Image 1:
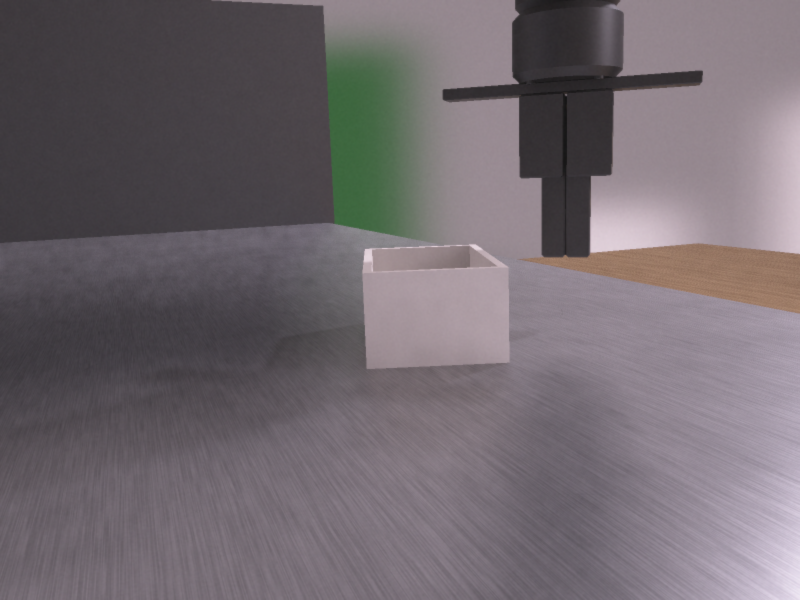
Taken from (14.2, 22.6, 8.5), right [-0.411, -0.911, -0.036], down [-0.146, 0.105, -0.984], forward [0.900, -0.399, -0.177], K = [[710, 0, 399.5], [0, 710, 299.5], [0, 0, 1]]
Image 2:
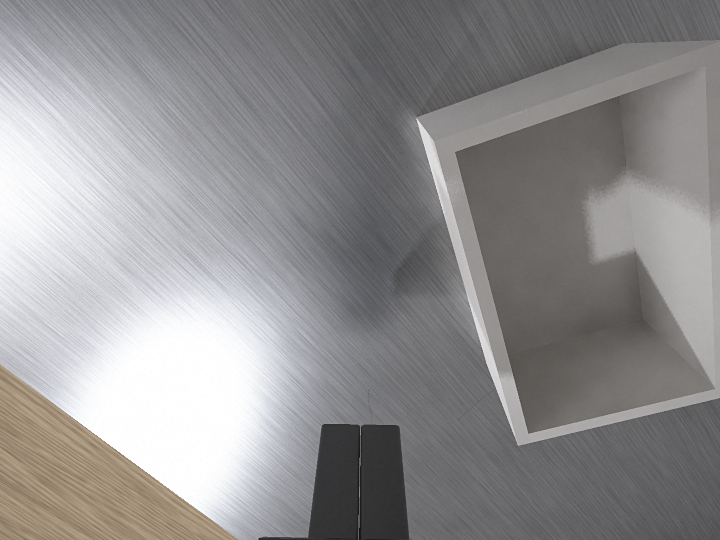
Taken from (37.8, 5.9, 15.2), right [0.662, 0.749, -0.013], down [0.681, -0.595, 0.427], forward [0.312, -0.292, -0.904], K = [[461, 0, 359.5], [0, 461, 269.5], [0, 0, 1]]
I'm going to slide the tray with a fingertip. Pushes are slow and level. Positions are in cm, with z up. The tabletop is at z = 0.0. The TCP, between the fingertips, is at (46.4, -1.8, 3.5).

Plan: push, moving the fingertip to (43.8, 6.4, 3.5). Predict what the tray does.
It slides, and turns clockwise by about 25° (seen from above).

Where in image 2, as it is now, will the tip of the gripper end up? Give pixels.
(526, 224)

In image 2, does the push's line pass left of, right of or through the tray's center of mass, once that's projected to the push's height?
Left of it
